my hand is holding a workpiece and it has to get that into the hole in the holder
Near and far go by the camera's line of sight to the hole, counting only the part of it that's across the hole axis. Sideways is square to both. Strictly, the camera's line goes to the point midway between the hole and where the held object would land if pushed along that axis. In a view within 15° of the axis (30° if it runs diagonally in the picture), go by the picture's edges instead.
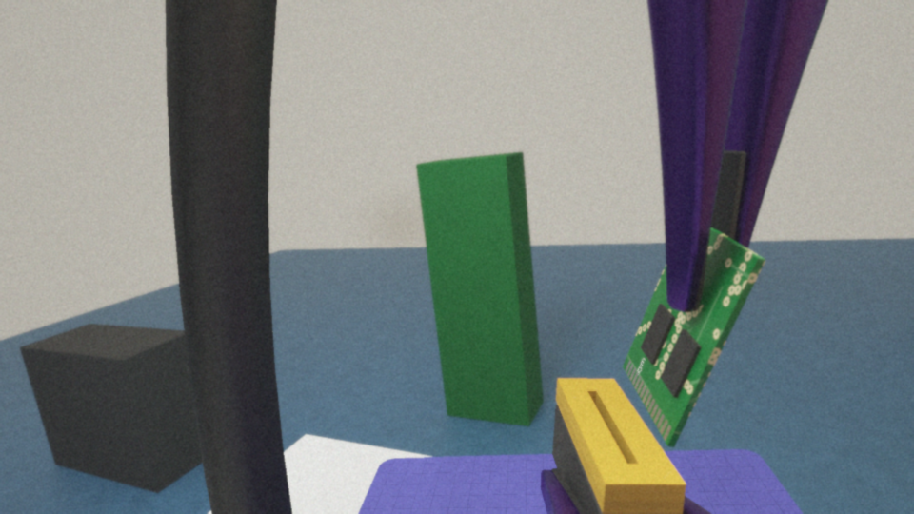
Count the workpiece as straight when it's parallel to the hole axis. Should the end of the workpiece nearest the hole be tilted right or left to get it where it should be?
right
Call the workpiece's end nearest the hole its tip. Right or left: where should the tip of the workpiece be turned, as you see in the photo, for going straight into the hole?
right
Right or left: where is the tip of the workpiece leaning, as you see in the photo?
left
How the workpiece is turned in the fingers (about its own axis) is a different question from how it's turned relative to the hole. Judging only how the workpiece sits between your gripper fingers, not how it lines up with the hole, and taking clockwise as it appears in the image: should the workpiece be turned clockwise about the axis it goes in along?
No
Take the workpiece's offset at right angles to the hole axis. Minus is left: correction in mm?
-7.6 mm
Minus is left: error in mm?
7.6 mm
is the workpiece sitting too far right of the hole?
yes
